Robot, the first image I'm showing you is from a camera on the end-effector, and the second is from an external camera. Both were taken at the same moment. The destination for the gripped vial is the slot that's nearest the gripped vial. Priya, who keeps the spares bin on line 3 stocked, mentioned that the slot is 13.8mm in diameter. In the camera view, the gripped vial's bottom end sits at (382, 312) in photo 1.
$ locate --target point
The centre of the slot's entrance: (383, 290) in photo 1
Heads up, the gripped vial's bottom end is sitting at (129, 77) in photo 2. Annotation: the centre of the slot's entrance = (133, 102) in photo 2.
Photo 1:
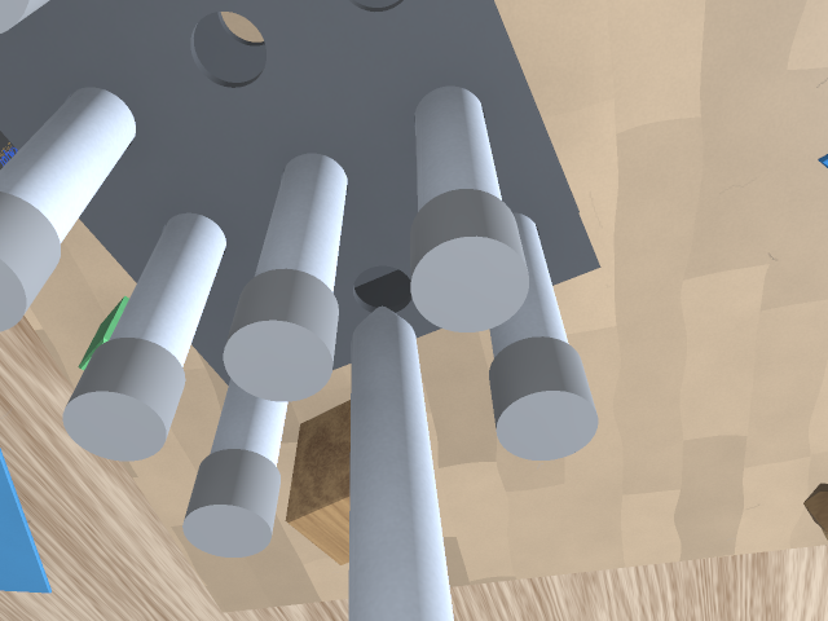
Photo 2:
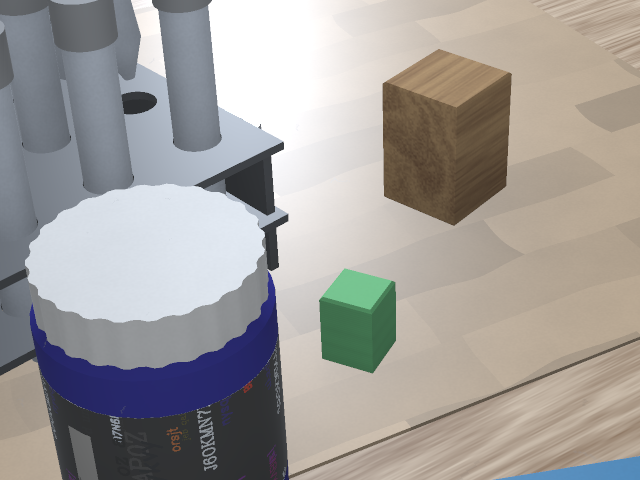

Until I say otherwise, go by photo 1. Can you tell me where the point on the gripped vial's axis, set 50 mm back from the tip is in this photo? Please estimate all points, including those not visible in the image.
(391, 469)
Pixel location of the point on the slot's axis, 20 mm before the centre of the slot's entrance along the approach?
(381, 348)
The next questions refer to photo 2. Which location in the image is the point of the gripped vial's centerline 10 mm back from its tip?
(120, 46)
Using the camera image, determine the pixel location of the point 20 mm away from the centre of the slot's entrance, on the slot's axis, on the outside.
(125, 41)
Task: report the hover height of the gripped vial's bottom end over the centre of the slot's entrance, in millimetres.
8.4 mm
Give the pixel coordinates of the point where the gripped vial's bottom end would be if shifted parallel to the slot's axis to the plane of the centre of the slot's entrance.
(133, 103)
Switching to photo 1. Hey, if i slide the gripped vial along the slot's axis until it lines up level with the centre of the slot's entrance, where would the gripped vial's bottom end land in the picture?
(382, 290)
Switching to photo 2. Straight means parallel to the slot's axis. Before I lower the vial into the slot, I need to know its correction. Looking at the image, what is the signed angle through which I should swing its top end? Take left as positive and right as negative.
-8°
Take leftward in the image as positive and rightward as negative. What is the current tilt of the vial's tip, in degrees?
-8°
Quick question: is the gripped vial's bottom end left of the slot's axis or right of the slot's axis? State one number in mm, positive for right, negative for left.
-0.2
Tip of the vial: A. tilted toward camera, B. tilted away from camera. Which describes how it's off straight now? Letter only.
A
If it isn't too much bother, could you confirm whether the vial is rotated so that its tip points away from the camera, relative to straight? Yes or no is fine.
No
